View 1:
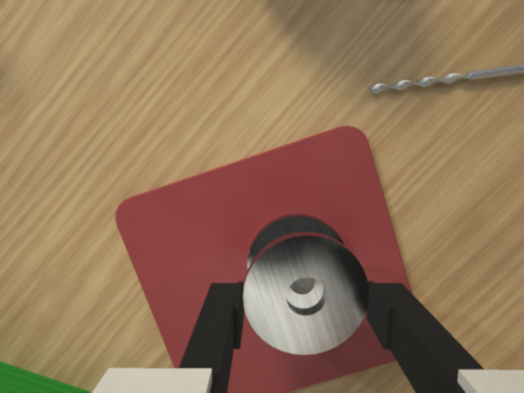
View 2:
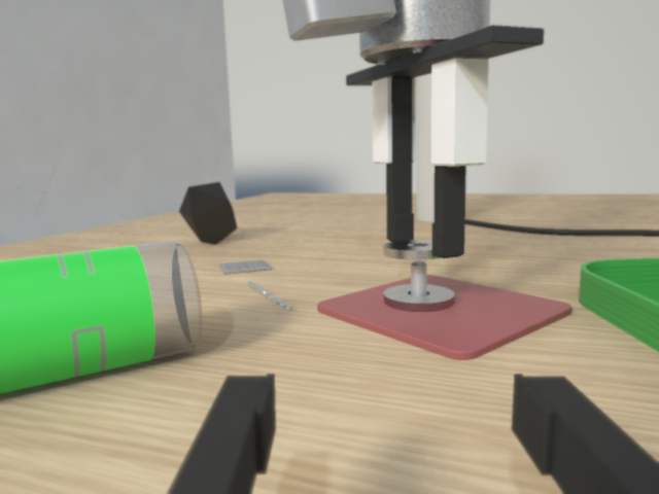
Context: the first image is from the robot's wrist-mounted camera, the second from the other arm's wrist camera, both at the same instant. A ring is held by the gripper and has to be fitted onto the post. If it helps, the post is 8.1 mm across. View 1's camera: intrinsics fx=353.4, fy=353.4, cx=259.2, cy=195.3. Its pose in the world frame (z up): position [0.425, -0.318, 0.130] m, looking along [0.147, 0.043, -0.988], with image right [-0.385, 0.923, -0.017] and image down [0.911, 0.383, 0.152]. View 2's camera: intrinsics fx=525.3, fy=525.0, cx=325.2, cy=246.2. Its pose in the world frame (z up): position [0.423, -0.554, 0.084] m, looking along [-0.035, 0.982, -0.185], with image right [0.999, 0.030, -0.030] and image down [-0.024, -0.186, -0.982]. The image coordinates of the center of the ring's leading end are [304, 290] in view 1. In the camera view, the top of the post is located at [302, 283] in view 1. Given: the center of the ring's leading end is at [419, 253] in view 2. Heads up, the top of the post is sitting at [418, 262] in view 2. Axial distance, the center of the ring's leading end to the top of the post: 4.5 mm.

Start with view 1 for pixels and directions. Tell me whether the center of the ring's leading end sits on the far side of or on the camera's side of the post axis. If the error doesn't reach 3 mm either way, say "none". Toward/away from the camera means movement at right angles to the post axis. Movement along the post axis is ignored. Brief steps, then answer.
View 1: leading end at [304, 290], post at [302, 283]
View 2: leading end at [419, 253], post at [418, 262]
Let g be the gap along the axis, d the offset away from view 1's camera, and s the offset to the right in view 1
s ≈ 0.0 mm
In view 1 it looks 1.9 mm out along the axis: 0.4 g + 0.92 d = 1.9
In view 2 it looks 4.4 mm out along the axis: 0.98 g + 0.15 d + 0.15 s = 4.4
Solving: g = 4.5 mm, d = 0.1 mm
Answer: none
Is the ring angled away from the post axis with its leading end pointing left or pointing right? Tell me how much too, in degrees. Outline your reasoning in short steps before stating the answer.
Leading end at [304, 290]
10 mm back along its center line: [309, 305]
If it were straight, that would be at [307, 305]
The difference has a component of 1.3 px right
At about 3.68 px/mm, that's 1.3 / 3.68 = 0.4 mm
Its back end leans asin(0.4 / 10) = 2° that way, so its leading end points left
Answer: Left, 2 deg
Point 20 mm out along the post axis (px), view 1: [310, 314]
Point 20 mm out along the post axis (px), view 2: [418, 223]
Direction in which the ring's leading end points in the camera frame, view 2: [0.04, 0.99, 0.15]
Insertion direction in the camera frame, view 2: [0.03, 0.98, 0.18]
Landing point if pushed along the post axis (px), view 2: [419, 262]
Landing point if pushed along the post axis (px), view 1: [302, 284]
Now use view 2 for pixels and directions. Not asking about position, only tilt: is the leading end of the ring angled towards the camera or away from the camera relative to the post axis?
Towards
